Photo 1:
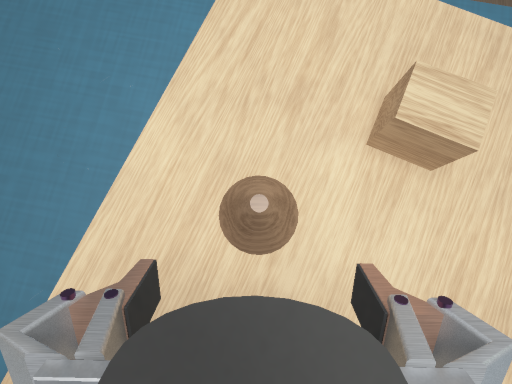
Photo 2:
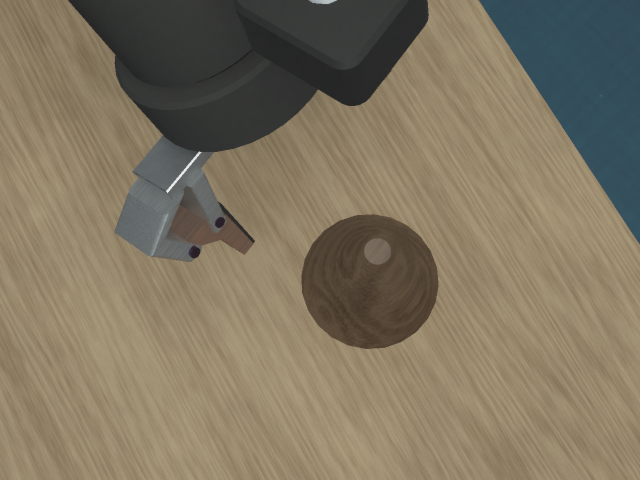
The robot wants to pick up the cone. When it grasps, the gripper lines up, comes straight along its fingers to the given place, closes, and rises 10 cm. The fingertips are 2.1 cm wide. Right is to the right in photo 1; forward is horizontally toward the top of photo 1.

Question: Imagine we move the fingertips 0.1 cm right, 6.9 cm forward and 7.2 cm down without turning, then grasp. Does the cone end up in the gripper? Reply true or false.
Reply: false

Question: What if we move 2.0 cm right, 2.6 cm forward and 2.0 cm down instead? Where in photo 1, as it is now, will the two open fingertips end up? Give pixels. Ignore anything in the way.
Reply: [212, 224] and [374, 227]

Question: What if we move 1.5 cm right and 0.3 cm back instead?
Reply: [191, 286] and [386, 290]

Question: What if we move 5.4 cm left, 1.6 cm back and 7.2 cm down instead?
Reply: [114, 290] and [241, 293]
